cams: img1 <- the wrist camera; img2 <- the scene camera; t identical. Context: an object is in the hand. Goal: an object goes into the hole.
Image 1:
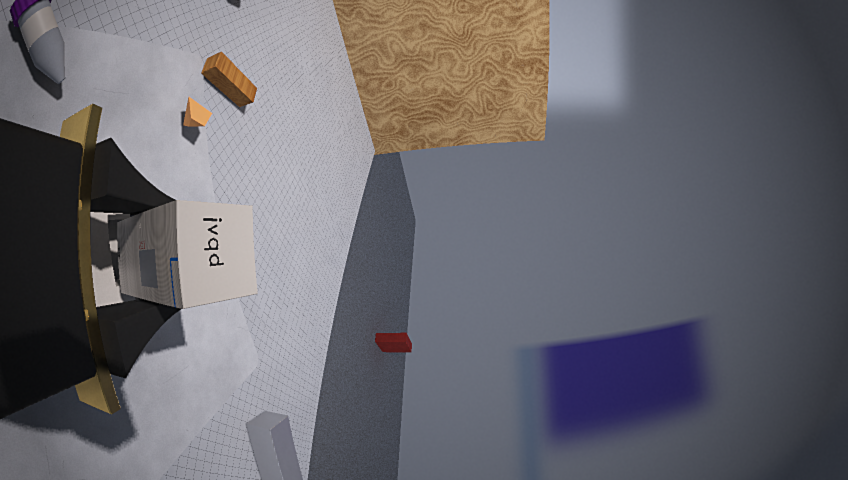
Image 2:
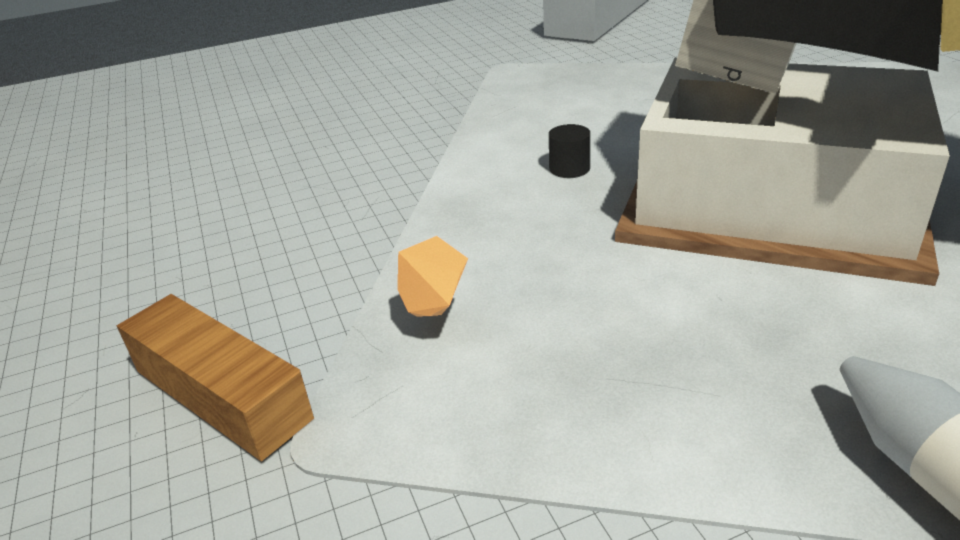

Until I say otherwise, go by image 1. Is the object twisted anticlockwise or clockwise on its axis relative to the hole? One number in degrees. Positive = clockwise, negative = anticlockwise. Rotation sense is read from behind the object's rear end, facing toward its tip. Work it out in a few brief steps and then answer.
Across its tip, its midline runs from [144, 222] to [148, 289]
Matched to the hole, that would run from [142, 222] to [151, 288]
So it's rolled about 5° clockwise
Answer: +5
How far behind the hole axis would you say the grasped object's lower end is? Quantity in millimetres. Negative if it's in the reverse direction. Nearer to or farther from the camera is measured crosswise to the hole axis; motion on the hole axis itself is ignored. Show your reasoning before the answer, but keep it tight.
Image 1: tip at [145, 256], hole at [136, 246]
Image 2: tip at [734, 63], hole at [723, 101]
Let g be the gap along the axis, d the offset away from image 1's camera, and s the offset downward in image 1
s ≈ 5.5 mm
In image 1 it looks 4.7 mm out along the axis: 0.5 g + 0.86 d - 0.02 s = 4.7
In image 2 it looks 13.4 mm out along the axis: 0.92 g + 0.04 d + 0.38 s = 13.4
Solving: g = 12.4 mm, d = -1.6 mm
Answer: -1.6
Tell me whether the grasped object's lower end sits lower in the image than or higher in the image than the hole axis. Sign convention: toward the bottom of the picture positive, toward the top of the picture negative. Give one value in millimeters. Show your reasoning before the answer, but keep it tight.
Tip at [145, 256], hole at [136, 246]
Gap along the axis ≈ 12.3 mm
Pushed straight in, it lands at [135, 256]
Its miss has a component of 10.1 px toward the bottom of the picture
Scale that way ≈ 1.82 px/mm
Offset = 10.1 / 1.82 = 5.5 mm
Answer: +5.5
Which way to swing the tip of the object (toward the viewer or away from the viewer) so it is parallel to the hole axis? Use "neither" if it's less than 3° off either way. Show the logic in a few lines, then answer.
If it were straight, the object would be seen about 32° from end-on
It's seen about 21° from end-on
Its rear end leans 32 - 21 = 11° toward the viewer, so its tip points away from the viewer
Answer: Toward
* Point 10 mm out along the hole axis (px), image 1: [145, 245]
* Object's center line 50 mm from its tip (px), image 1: [184, 253]
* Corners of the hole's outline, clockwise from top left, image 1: [107, 214], [158, 211], [165, 274], [116, 286]
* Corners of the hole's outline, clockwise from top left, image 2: [679, 79], [780, 85], [774, 126], [662, 117]
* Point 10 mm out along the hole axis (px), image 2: [726, 74]
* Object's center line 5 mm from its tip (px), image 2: [738, 49]
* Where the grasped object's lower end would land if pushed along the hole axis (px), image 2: [730, 95]
